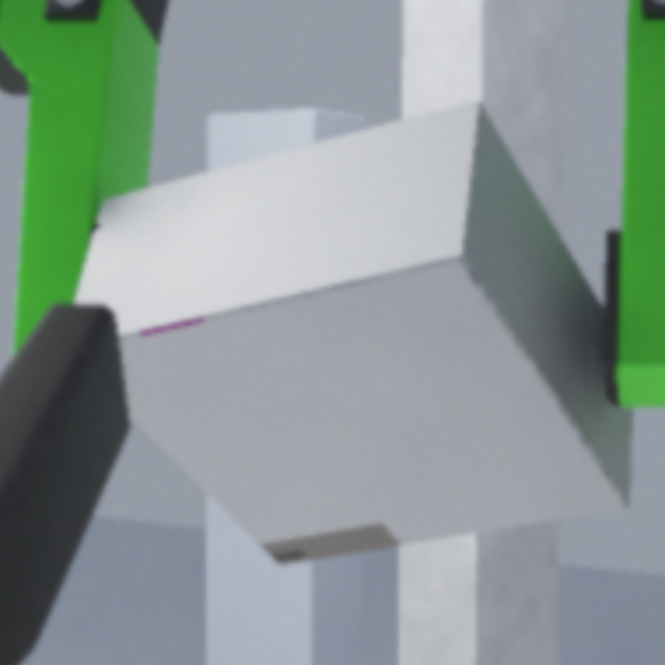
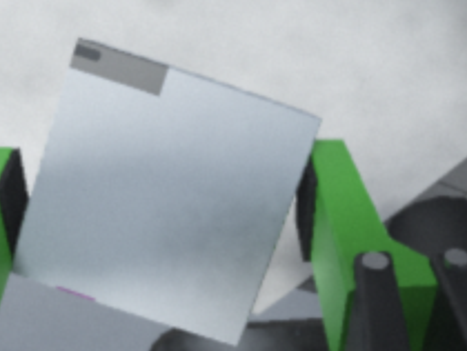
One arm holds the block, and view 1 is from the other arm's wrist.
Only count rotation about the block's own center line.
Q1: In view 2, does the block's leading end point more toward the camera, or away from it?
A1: away
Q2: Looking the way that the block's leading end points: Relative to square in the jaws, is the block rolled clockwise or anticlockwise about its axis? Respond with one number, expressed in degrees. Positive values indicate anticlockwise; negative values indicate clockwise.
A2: -20
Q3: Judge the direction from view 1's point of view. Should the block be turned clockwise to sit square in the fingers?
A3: yes
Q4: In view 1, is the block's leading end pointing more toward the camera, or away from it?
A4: toward
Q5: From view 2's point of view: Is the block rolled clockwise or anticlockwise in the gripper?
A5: clockwise
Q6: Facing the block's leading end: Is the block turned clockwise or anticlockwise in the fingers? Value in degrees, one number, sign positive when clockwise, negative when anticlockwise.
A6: -20
